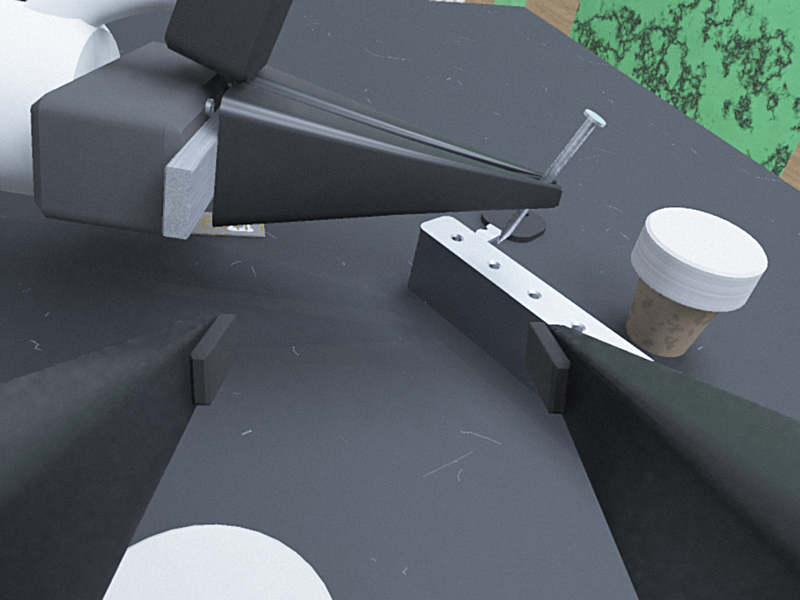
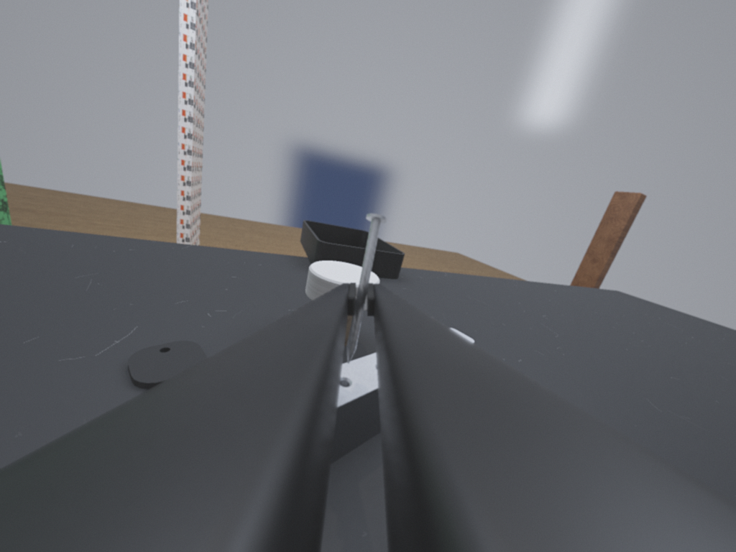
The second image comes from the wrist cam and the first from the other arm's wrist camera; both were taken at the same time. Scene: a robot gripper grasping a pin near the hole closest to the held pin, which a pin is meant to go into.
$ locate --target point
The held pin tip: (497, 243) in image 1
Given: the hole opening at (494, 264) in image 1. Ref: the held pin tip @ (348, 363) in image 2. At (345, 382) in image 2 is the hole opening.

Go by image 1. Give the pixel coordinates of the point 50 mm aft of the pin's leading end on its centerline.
(593, 119)
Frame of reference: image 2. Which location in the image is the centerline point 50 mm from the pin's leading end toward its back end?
(376, 220)
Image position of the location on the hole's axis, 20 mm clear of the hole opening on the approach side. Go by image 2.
(356, 332)
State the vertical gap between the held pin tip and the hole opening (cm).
0.85 cm
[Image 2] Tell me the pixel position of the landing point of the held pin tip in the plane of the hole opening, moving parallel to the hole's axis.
(343, 383)
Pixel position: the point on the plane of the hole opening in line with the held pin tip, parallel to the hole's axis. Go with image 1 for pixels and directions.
(491, 263)
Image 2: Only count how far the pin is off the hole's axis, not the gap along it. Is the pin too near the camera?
Yes
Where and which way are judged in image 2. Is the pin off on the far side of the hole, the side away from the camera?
No
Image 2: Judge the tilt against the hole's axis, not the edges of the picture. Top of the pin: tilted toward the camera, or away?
Away
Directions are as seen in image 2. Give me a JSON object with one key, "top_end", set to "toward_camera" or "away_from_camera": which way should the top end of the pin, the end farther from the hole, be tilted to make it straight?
{"top_end": "toward_camera"}
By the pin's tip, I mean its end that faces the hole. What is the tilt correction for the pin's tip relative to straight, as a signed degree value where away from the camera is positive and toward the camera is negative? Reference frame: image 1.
+6°
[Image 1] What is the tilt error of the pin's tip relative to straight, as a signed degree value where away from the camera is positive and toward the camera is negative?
-6°
